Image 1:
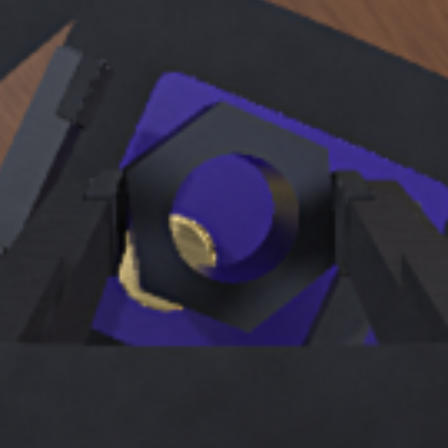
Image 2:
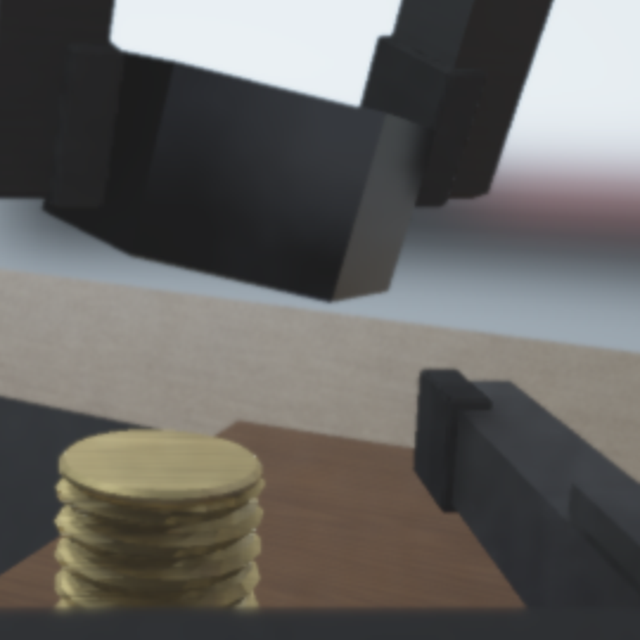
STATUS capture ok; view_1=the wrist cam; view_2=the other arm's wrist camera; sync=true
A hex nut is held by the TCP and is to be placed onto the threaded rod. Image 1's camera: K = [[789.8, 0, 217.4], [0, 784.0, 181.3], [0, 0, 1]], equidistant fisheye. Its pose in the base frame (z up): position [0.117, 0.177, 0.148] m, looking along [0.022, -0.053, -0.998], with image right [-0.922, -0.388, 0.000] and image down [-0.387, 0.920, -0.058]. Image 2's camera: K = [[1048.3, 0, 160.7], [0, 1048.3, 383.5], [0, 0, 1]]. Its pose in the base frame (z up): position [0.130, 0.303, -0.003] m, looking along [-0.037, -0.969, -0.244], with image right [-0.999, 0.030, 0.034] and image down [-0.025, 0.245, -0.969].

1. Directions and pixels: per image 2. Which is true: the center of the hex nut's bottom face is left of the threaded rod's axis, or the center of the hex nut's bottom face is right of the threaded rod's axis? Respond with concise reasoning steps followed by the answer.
Leading end at (217, 252), threaded rod at (161, 457)
Gap along the axis ≈ 21.4 mm
Pushed straight on, it lands at (209, 418)
Its miss has a component of 46.6 px right
Scale that way ≈ 8.26 px/mm
Offset = 46.6 / 8.26 = 5.6 mm
So: right
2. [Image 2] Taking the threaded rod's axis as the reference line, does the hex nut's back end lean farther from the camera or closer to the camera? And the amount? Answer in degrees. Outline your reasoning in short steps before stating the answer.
If it were straight, the hex nut would be seen about 83° from end-on
It's seen about 82° from end-on
Its back end leans 83 - 82 = 1° closer to the camera, so its leading end points farther from the camera
So: closer, 1°
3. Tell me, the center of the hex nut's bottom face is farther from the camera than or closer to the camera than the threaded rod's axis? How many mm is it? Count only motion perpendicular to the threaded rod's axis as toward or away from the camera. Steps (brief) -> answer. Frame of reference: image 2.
Leading end at (217, 252), threaded rod at (161, 457)
Gap along the axis ≈ 21.4 mm
Pushed straight on, it lands at (209, 418)
Its miss has a component of 40.7 px farther from the camera
Scale that way ≈ 2.42 px/mm
Offset = 40.7 / 2.42 = 16.8 mm
So: farther, 16.8 mm
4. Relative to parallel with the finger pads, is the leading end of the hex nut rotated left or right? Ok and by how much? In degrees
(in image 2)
left, 10°
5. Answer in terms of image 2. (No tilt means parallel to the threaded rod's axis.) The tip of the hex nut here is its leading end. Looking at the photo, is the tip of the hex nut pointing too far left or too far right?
It's pointing too far left.
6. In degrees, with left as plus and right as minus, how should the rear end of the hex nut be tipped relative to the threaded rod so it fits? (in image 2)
+12°
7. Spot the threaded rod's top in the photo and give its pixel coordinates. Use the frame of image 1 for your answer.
(164, 263)
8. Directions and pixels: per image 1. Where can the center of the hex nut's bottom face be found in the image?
(217, 209)
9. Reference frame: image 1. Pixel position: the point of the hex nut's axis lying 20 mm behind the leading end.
(235, 218)
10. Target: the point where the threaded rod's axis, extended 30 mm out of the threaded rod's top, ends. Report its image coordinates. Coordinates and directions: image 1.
(154, 270)
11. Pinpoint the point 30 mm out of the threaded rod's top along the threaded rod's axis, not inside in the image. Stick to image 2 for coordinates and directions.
(170, 189)
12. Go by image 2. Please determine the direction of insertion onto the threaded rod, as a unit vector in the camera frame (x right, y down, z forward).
[-0.03, 0.97, 0.24]
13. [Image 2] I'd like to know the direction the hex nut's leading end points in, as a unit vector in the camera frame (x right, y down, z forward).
[-0.23, 0.94, 0.26]
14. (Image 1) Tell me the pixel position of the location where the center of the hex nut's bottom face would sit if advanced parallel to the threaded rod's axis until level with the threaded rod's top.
(217, 211)
